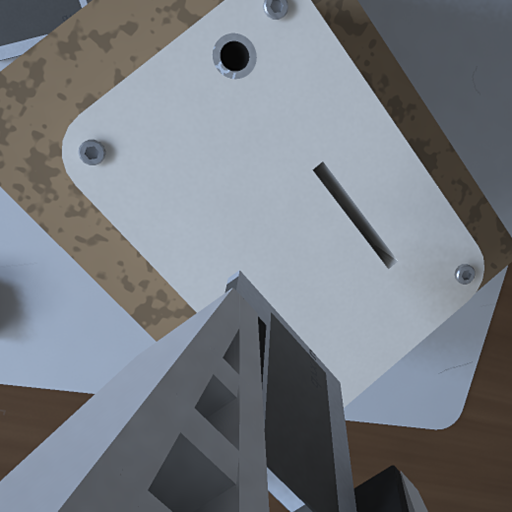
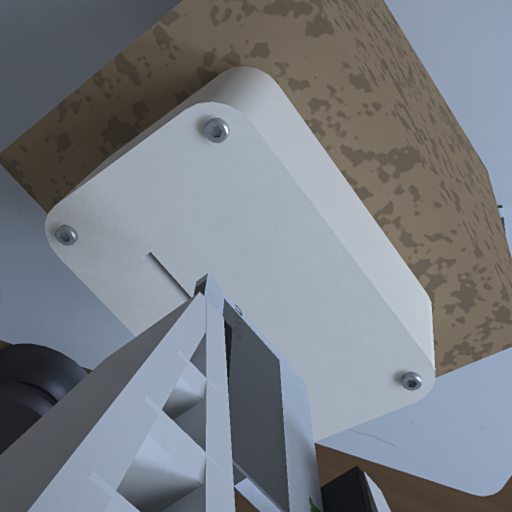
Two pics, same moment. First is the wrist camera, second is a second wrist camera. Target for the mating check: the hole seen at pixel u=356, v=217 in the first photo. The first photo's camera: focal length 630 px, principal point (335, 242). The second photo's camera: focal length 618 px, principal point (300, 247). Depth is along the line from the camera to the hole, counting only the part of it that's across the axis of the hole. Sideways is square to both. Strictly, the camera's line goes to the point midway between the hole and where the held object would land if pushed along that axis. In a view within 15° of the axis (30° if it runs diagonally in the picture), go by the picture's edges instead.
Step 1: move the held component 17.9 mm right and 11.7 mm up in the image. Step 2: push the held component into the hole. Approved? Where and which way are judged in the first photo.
No. Tilt the held component's tail end 12° right and 8° up in the image, pivoting on its leading end. Then make that move, and push it straight in.
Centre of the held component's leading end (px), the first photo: (286, 331)
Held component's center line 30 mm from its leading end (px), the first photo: (285, 481)
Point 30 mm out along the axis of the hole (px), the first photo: (424, 260)
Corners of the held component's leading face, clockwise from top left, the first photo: (228, 277), (239, 269), (340, 381), (329, 388)
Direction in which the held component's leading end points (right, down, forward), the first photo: [-0.07, -0.38, 0.92]
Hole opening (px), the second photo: (187, 301)
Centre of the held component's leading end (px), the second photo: (253, 334)
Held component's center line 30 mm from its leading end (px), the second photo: (253, 480)
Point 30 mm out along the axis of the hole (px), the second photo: (127, 415)
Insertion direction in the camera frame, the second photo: [0.15, -0.50, 0.85]
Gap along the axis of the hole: 21.9 mm
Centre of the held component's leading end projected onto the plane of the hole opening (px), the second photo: (279, 258)
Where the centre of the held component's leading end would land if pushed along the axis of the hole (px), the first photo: (261, 286)
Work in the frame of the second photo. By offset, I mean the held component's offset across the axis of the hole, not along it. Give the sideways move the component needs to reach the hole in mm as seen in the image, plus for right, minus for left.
-12.3 mm
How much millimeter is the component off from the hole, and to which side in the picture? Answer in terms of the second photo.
12.3 mm to the right
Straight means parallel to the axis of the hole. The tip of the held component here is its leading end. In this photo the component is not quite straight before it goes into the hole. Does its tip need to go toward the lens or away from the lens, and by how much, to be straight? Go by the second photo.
Toward the lens, 12°
